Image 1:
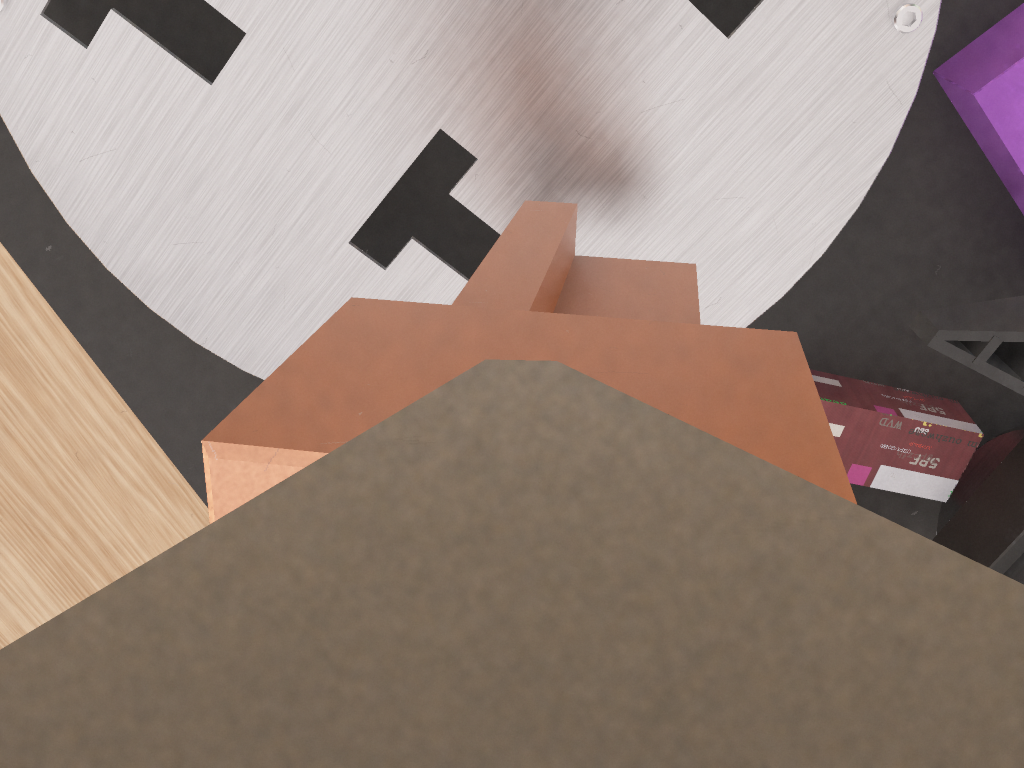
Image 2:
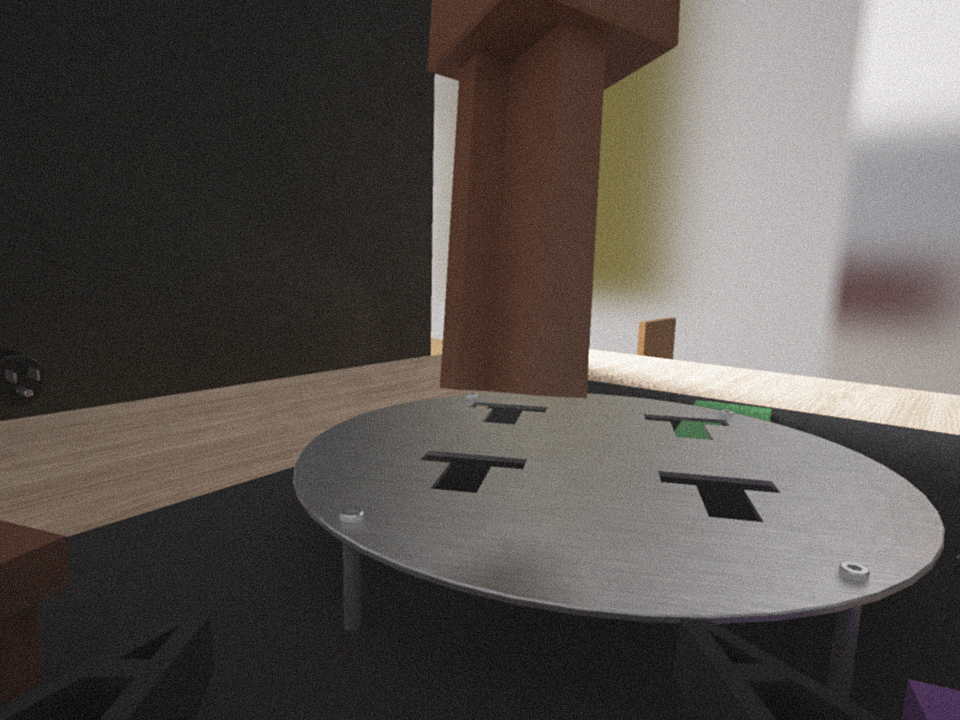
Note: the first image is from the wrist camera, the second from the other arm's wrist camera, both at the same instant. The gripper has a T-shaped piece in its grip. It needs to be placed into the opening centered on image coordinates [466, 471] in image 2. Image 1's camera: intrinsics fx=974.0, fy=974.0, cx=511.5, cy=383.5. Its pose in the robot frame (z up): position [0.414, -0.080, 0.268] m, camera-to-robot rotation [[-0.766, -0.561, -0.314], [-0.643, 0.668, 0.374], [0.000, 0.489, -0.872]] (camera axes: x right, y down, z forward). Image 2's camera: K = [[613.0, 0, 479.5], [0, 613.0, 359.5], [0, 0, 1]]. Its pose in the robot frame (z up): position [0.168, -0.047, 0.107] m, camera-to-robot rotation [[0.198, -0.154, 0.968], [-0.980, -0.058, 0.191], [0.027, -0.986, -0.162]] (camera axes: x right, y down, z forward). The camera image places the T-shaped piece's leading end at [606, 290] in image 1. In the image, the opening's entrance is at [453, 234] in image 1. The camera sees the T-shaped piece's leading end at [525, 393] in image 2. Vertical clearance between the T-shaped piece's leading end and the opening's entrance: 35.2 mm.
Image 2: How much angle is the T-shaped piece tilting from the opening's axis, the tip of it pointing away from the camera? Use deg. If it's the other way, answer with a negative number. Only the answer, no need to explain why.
-11
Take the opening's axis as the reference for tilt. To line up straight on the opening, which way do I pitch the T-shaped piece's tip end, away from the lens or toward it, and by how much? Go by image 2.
Away from the lens, 11°
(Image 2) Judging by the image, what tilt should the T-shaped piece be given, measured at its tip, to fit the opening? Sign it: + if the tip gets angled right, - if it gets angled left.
2°
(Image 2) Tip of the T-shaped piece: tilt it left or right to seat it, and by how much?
Right by 2°
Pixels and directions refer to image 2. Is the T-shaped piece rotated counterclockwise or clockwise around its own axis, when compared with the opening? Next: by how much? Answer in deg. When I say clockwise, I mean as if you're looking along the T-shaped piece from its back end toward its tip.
counterclockwise, 39°
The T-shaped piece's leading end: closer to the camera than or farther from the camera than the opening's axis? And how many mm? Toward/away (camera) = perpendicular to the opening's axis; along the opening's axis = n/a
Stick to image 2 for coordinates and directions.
closer, 31 mm
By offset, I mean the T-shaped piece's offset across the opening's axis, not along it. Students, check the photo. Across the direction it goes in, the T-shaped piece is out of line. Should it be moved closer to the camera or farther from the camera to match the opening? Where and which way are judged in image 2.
Farther
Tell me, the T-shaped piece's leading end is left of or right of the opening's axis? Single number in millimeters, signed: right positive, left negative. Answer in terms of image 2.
+18
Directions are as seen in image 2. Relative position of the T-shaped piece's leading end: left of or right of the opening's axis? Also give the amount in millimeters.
right, 18 mm
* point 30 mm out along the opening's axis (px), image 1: [446, 281]
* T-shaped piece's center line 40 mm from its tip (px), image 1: [592, 352]
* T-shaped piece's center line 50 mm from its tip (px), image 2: [535, 223]
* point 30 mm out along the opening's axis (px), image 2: [468, 387]
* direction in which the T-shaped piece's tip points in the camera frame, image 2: [-0.06, 1.00, -0.03]
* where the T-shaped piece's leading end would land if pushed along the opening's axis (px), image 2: [521, 508]
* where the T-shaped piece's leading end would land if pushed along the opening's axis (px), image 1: [594, 234]
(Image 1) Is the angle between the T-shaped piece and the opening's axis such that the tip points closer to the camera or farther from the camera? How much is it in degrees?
farther, 7°
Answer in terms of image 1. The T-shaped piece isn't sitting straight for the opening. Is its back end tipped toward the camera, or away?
Toward
